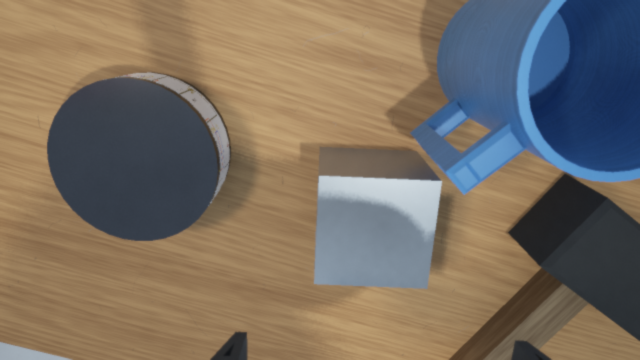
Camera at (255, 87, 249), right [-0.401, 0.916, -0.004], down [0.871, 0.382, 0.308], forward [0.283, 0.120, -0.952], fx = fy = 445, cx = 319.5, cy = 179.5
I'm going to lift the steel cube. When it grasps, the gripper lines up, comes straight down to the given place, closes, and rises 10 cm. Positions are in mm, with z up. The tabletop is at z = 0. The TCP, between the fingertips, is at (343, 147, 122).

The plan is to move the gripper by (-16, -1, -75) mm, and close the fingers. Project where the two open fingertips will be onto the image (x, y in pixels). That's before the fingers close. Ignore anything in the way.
(281, 224) and (465, 230)

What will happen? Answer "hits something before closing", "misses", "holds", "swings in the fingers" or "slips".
holds

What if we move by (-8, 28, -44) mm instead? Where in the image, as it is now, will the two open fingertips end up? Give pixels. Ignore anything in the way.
(329, 292) and (534, 298)

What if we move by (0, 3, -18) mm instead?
(261, 322) and (498, 330)

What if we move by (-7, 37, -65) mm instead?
(344, 276) and (529, 282)
